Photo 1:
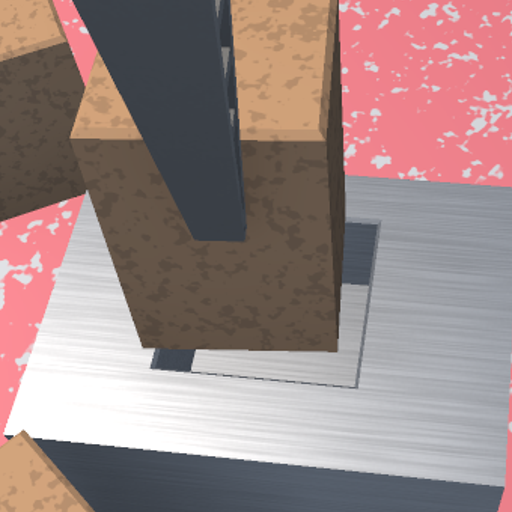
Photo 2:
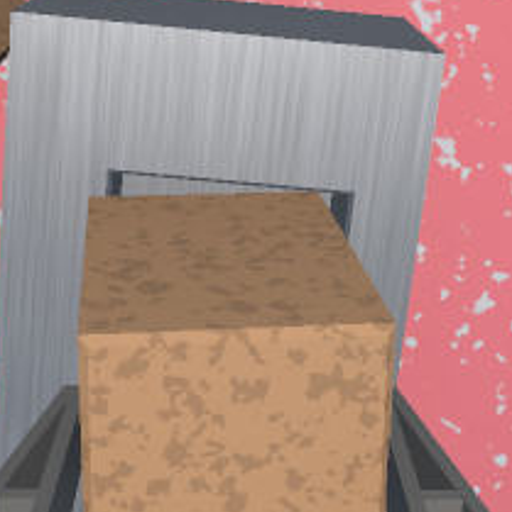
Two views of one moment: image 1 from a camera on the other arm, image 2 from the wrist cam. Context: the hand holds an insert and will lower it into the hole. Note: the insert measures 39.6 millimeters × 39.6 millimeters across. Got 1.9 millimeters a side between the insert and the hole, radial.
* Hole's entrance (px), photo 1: (270, 291)
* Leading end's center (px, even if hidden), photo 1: (250, 279)
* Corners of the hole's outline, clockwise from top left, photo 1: (196, 207), (377, 222), (354, 385), (154, 366)
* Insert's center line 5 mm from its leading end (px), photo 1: (247, 263)
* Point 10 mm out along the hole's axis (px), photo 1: (265, 265)
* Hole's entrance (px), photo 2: (220, 295)
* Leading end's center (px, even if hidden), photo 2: (204, 297)
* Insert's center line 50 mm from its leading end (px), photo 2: (233, 446)
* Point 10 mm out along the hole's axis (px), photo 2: (219, 317)
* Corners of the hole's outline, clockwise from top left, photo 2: (111, 173), (350, 196), (321, 410), (95, 391)
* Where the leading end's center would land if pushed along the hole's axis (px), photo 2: (205, 279)
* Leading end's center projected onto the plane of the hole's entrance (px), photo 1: (255, 301)

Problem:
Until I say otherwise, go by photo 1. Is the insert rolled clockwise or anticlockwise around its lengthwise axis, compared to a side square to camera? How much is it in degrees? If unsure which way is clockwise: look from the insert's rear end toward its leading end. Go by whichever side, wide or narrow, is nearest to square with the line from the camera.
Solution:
Clockwise, 13.0°

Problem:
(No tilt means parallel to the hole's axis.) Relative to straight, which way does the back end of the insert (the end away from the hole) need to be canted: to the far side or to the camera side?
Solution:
Camera side

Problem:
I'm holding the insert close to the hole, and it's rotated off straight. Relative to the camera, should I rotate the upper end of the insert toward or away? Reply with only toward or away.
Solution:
toward

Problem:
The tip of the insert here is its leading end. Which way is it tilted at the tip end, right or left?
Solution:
left

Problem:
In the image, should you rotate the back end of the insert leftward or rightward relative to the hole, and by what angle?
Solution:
Leftward, 2.1°

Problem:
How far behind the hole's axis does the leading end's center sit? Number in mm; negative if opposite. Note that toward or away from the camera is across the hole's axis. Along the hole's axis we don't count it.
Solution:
-1.8

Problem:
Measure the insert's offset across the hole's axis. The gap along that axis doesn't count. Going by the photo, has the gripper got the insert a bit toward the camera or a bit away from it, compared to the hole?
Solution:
A bit toward the camera, 1.8 mm.

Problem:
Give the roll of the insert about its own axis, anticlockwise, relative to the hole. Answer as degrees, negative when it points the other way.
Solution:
5.2

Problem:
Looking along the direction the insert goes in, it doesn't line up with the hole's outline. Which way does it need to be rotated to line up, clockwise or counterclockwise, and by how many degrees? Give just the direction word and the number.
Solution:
clockwise 5.2

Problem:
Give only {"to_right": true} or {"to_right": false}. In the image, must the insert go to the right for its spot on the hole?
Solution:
{"to_right": true}

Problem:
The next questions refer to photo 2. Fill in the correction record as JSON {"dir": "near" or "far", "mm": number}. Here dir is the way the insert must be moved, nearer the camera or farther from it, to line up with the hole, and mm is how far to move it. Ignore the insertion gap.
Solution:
{"dir": "far", "mm": 3.1}

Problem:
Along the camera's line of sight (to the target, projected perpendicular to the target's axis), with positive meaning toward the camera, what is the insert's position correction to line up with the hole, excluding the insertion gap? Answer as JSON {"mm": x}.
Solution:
{"mm": -3.1}
